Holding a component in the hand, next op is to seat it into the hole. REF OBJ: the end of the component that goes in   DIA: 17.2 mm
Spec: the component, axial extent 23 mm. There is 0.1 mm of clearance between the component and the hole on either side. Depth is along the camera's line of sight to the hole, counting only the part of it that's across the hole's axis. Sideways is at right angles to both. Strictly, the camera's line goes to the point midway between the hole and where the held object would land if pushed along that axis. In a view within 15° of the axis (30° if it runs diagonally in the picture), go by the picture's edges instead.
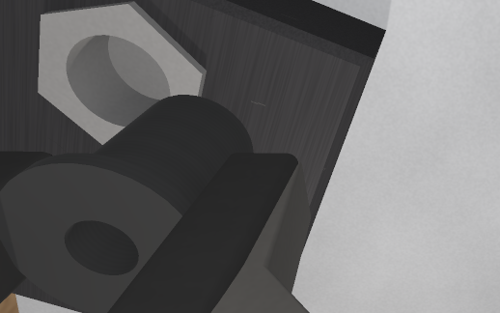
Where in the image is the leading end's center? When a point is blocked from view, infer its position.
(197, 144)
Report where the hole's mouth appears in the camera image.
(118, 83)
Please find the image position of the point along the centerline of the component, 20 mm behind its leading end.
(118, 231)
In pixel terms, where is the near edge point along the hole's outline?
(150, 55)
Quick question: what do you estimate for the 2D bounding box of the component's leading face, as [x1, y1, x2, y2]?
[141, 94, 253, 189]
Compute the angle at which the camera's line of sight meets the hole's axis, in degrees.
42.1°
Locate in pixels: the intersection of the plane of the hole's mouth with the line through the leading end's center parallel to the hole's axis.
(227, 112)
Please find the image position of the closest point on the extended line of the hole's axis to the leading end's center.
(74, 112)
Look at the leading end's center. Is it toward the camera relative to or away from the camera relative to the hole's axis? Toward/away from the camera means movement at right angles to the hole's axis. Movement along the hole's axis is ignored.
toward
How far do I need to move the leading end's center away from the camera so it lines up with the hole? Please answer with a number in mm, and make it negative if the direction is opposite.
+11.1
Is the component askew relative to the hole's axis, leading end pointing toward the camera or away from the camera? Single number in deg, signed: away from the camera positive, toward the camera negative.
+0.5
